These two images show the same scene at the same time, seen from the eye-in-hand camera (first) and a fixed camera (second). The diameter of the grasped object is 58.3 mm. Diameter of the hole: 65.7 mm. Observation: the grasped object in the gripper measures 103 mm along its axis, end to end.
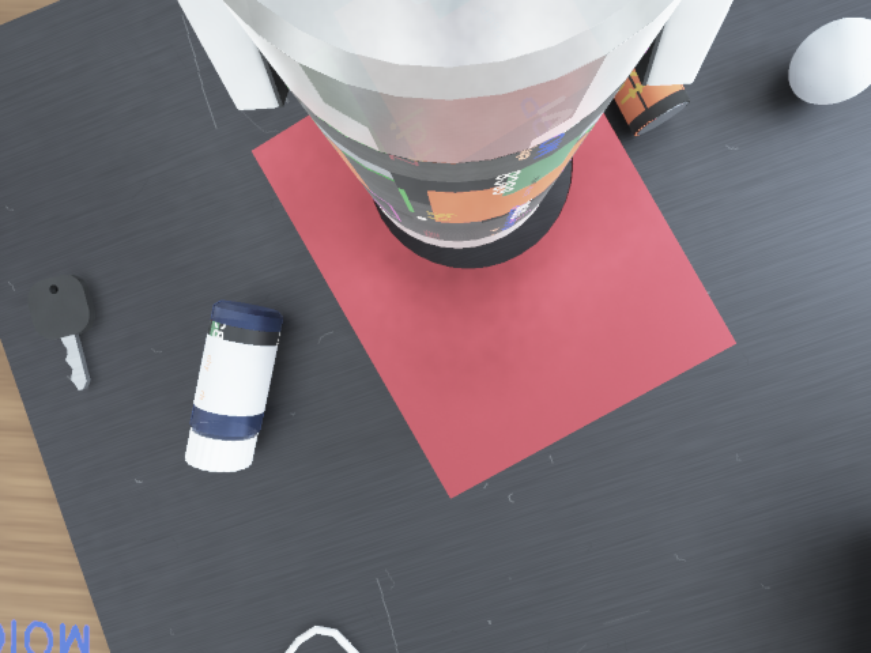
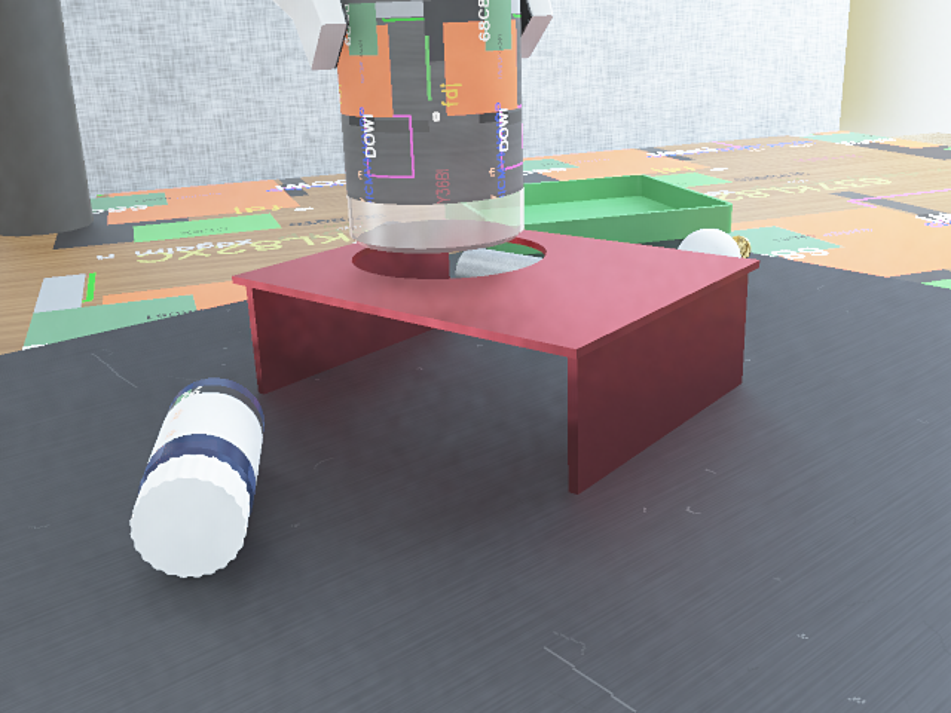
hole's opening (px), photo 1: [469, 166]
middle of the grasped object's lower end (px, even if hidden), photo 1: [458, 154]
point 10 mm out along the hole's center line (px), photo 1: [469, 155]
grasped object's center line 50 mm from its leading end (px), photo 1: [457, 69]
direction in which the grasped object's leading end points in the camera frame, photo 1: [0.06, -0.02, 1.00]
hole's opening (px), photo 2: [449, 254]
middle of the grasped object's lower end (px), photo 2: [437, 235]
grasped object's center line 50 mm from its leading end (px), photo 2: [430, 80]
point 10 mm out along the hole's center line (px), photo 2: [447, 224]
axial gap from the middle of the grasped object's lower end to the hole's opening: 6.6 mm
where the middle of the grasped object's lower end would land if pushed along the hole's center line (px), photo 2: [438, 254]
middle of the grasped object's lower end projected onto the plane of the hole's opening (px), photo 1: [459, 160]
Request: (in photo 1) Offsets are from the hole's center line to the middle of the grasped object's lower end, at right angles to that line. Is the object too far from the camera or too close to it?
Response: Too far from the camera, by 1.8 mm.
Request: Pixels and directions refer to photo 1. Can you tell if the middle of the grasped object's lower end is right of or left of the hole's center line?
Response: left
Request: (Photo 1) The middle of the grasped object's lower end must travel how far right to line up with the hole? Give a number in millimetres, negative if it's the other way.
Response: +3.2
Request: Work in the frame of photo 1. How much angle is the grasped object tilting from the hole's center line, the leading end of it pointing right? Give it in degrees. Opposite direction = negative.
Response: 0
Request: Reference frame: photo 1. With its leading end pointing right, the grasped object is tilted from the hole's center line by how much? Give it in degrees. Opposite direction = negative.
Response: 0
